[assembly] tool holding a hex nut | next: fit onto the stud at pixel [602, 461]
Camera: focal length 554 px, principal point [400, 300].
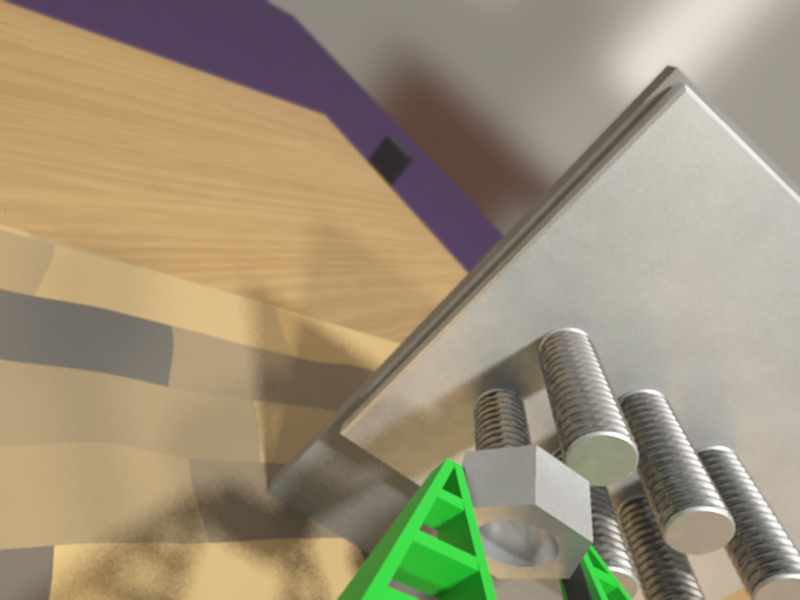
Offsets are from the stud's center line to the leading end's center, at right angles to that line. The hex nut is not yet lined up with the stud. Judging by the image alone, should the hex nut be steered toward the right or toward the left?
Toward the right
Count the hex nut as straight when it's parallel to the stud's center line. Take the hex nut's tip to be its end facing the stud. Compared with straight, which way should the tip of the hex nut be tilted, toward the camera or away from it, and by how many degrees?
Away from the camera, 8°
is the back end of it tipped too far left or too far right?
left
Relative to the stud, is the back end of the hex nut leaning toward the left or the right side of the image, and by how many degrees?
Toward the left side, 10 degrees
